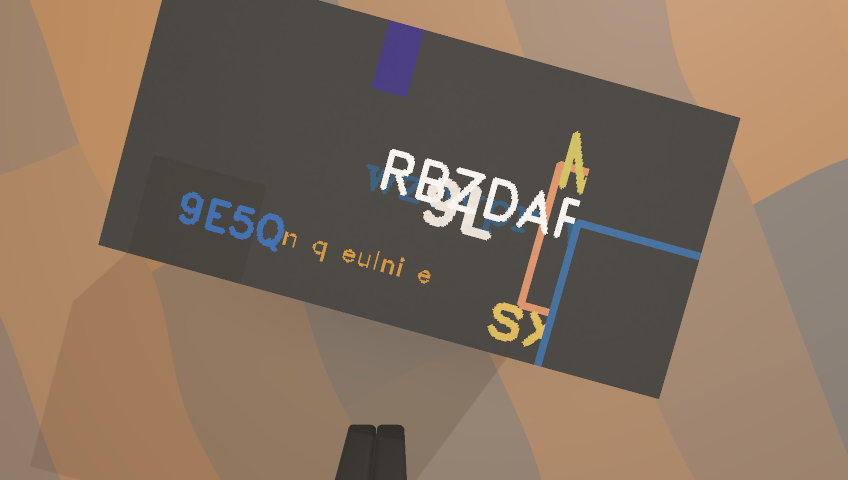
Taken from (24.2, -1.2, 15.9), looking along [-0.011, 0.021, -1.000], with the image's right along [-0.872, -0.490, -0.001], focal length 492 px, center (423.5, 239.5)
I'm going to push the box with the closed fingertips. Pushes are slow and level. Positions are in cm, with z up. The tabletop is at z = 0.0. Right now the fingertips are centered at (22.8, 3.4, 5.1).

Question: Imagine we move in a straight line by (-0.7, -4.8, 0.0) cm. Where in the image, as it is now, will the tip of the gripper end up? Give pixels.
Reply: (512, 265)

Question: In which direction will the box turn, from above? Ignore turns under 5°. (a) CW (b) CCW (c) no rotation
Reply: b

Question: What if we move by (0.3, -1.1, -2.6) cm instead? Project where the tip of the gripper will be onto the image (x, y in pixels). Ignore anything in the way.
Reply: (396, 356)
